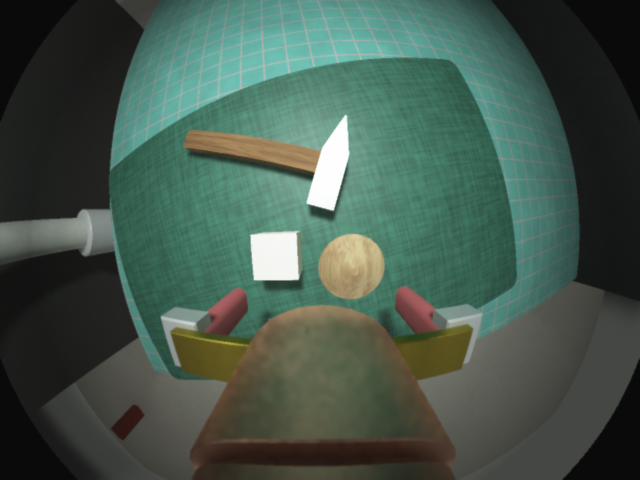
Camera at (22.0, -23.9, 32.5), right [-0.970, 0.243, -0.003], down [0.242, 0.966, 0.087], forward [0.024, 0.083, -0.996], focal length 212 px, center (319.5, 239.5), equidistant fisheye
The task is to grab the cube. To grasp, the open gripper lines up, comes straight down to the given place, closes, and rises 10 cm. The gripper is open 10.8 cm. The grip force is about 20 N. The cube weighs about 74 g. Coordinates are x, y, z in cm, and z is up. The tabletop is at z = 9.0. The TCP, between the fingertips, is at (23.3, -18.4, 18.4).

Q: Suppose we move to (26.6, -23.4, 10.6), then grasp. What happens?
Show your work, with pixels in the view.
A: Open fingertips: (231, 238) and (330, 237)
Their height above the table: 1.6 cm
Way in: clear.
The fingers overlap it by 2.8 cm from their tips.
Width at the pads: 4.3 cm
Once gripped, the pads press on it head-on.
Weight: about 74 g
Center of mass: (278, 253), 1.7 cm horizontally from the middle of where it's gripped
The pads can hold that.
Answer: It's held firmly, and lifts cleanly.

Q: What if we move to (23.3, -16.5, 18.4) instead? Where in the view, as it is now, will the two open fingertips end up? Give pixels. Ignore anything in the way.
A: (256, 323) and (398, 321)

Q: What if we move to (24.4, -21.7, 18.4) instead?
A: (222, 262) and (372, 261)

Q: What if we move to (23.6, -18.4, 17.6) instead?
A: (248, 298) and (388, 297)

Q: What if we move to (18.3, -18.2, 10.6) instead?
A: (317, 266) and (413, 264)
